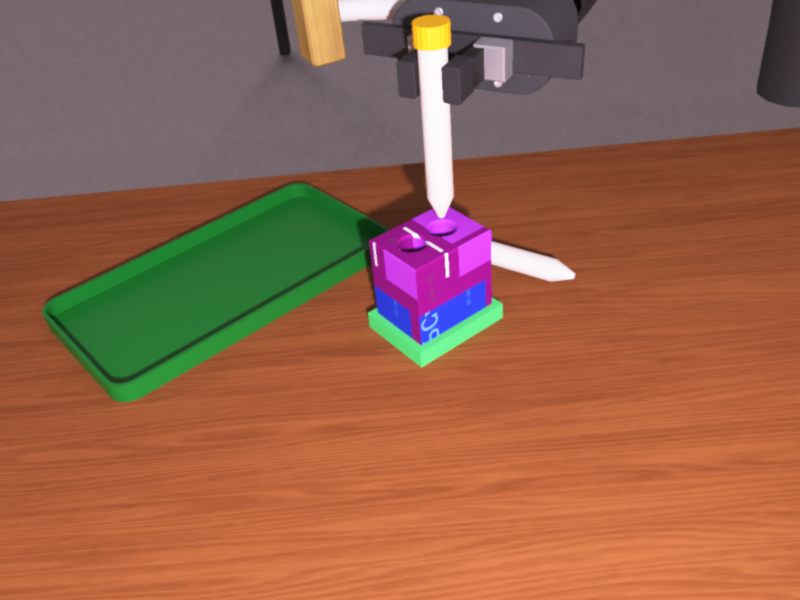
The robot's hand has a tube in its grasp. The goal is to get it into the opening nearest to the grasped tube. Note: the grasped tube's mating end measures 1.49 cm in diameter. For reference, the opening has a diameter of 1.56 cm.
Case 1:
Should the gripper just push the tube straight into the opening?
Yes. It's lined up and straight, so push it straight in.
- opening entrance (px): (442, 227)
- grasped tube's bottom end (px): (441, 216)
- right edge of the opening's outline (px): (455, 226)
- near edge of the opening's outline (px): (442, 235)
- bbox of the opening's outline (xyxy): [428, 220, 455, 235]
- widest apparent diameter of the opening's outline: 27 px
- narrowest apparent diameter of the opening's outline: 15 px
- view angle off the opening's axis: 57°
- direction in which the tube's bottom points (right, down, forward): [0.08, 0.78, 0.62]
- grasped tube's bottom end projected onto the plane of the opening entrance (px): (442, 227)
